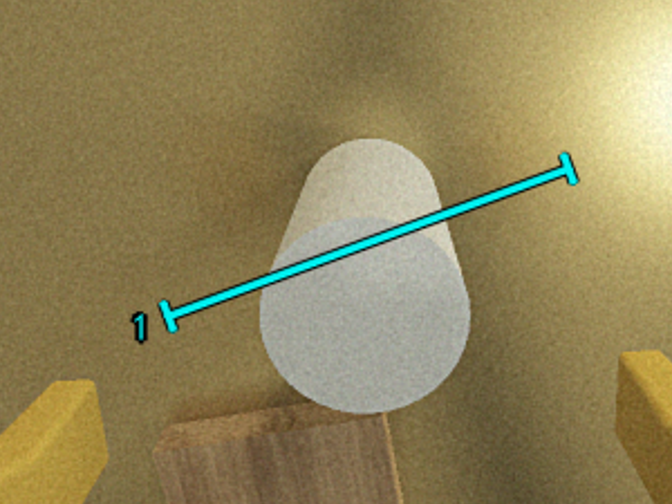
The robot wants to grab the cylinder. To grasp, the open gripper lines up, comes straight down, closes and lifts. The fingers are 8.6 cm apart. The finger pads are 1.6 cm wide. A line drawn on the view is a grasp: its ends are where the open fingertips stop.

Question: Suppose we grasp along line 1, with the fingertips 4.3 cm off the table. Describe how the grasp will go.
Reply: It's held firmly, and lifts cleanly.
